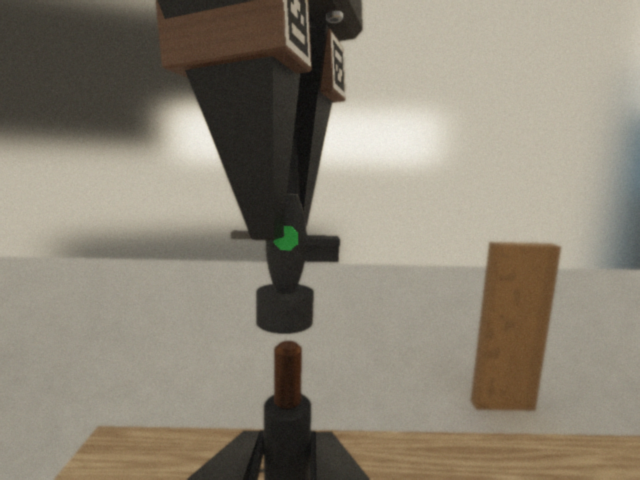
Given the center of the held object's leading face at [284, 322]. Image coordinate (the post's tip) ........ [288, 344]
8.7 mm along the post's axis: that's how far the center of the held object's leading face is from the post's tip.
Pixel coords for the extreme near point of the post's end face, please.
[288, 349]
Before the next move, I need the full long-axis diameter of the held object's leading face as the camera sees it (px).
57
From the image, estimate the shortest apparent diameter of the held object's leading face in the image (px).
22
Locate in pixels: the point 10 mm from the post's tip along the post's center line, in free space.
[288, 314]
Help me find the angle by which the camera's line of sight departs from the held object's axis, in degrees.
68
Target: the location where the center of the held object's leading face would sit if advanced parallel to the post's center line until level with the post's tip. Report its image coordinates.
[284, 349]
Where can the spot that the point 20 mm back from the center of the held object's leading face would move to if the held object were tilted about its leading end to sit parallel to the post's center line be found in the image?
[285, 257]
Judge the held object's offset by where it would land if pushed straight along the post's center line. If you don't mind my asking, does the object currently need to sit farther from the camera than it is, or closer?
farther
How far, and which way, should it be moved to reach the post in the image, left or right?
1.1 mm right
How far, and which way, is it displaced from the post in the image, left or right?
1.1 mm left
